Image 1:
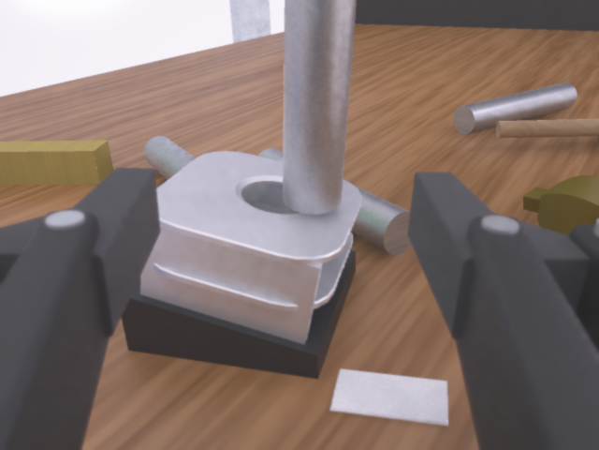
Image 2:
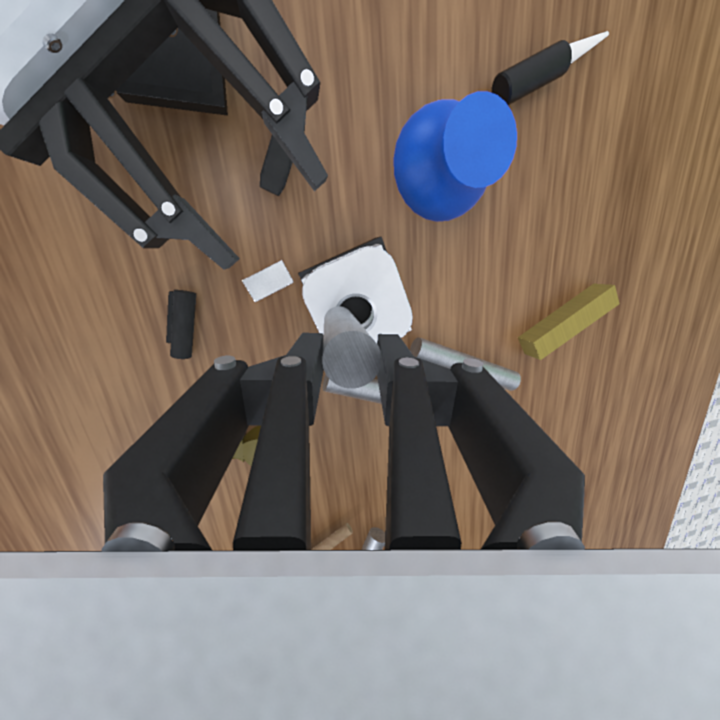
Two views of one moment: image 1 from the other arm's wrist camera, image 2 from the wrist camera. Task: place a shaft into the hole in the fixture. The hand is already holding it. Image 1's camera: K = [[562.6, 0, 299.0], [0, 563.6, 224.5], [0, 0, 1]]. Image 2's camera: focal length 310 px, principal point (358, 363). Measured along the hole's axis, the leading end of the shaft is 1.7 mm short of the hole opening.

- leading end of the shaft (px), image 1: (312, 198)
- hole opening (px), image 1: (277, 193)
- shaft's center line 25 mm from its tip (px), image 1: (315, 116)
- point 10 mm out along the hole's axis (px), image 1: (282, 162)
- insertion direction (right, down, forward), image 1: [-0.15, 0.87, 0.48]
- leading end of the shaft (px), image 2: (338, 321)
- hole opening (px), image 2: (355, 315)
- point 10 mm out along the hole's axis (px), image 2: (356, 319)
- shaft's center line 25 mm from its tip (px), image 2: (340, 327)
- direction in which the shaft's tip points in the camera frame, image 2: [-0.10, -0.25, 0.96]
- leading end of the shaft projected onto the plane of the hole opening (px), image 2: (338, 320)
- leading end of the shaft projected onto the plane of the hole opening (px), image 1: (311, 204)
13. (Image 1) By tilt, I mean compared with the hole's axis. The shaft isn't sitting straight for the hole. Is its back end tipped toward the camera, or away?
Toward
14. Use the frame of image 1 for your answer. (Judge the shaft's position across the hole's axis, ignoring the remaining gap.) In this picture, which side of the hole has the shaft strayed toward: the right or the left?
It has strayed toward the right.
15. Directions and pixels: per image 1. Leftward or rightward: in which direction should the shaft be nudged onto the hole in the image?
Leftward
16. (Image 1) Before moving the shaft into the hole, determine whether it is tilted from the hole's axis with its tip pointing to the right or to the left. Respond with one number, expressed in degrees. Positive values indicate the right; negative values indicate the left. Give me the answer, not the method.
7
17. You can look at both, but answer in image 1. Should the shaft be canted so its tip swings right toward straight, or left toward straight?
Left
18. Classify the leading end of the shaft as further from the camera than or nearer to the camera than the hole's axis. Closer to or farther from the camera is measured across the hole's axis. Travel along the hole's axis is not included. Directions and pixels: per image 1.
nearer
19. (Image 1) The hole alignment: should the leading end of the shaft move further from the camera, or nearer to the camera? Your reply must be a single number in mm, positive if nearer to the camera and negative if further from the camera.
-3
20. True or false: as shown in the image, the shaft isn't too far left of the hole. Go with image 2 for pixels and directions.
False
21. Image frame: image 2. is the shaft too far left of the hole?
yes
